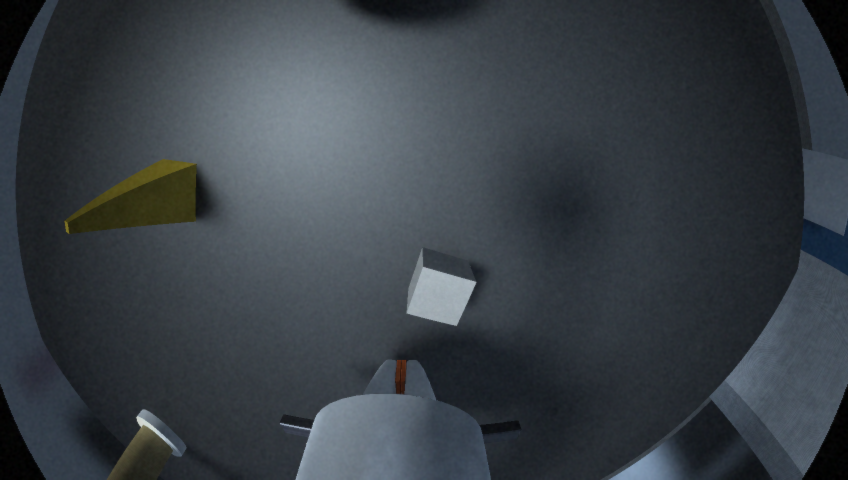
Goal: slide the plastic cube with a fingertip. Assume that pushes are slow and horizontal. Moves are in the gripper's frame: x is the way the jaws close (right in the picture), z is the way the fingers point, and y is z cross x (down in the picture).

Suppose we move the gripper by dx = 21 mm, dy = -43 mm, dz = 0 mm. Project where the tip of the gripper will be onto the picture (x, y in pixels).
[444, 300]

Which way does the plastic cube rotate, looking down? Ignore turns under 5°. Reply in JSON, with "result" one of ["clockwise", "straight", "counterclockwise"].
{"result": "counterclockwise"}
